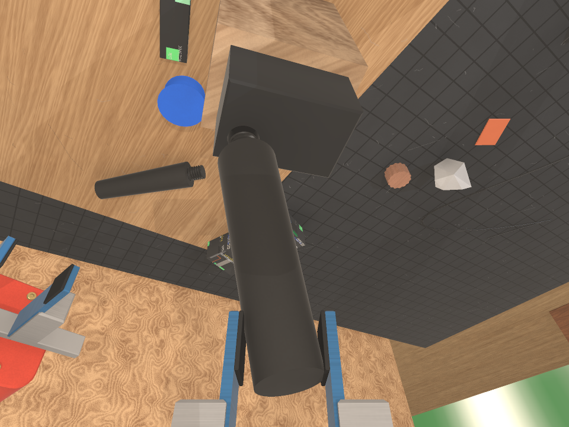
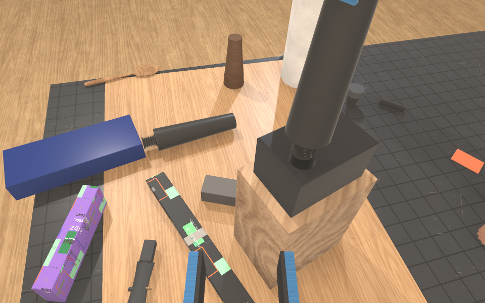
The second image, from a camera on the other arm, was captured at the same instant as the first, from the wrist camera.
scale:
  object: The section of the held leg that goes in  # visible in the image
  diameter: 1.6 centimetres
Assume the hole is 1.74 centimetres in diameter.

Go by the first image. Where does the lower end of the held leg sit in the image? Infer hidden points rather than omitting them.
(243, 143)
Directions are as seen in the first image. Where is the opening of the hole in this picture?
(243, 139)
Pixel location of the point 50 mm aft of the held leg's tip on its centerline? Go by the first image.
(256, 211)
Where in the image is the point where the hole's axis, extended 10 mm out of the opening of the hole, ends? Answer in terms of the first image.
(243, 150)
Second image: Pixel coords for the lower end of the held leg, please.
(301, 152)
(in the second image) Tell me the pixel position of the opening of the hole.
(302, 159)
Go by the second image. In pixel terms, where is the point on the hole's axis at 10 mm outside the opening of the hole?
(305, 149)
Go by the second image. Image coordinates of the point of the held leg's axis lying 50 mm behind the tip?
(323, 85)
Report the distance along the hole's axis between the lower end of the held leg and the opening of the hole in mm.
6 mm
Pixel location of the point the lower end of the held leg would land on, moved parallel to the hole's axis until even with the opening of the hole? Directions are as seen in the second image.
(300, 157)
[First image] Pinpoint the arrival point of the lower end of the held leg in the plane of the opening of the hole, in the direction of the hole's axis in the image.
(243, 136)
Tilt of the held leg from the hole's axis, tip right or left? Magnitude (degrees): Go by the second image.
left, 1 deg
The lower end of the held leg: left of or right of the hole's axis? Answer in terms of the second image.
left
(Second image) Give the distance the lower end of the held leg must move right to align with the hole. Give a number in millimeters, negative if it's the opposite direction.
2
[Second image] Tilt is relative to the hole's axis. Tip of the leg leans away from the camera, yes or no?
No
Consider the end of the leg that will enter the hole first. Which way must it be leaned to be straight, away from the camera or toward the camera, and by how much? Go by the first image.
Toward the camera, 2°
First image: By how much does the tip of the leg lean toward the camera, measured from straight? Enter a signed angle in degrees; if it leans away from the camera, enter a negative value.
-2°
